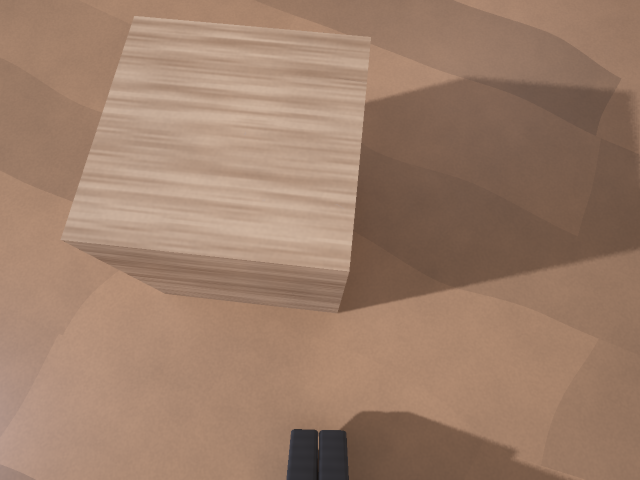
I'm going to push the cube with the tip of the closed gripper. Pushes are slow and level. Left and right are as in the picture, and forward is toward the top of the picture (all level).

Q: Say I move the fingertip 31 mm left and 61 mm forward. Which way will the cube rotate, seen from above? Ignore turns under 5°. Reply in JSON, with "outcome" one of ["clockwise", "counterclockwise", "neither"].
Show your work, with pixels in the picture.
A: The push goes from (318, 450) to (214, 226).
In the picture, it goes mostly up.
The center of mass is at (251, 186). Projected to the push's height, it's at (261, 216).
The push's line passes left of the center of mass.
Pushing up, left of the center of mass, turns it clockwise.
Answer: {"outcome": "clockwise"}

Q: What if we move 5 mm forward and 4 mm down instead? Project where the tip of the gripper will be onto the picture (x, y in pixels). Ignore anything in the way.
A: (318, 428)

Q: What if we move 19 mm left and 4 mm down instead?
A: (247, 447)

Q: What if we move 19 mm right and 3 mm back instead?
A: (393, 464)
